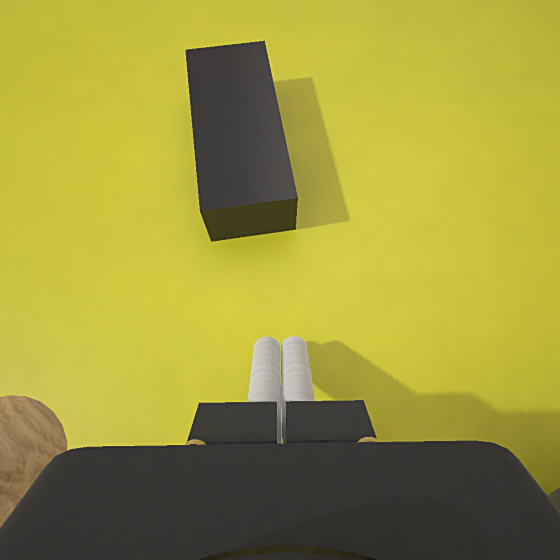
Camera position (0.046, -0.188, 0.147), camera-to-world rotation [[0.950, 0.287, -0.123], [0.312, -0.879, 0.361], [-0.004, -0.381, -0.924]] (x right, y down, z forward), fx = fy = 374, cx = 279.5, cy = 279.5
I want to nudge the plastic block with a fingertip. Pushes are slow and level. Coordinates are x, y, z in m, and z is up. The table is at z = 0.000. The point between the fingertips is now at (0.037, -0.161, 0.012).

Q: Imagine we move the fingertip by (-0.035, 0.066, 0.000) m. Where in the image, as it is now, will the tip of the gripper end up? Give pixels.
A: (251, 180)

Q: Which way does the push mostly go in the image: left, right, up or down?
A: up

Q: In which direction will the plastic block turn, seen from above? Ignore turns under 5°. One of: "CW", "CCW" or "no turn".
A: no turn

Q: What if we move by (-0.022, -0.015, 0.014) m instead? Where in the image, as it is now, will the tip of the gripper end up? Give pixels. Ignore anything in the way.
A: (201, 362)
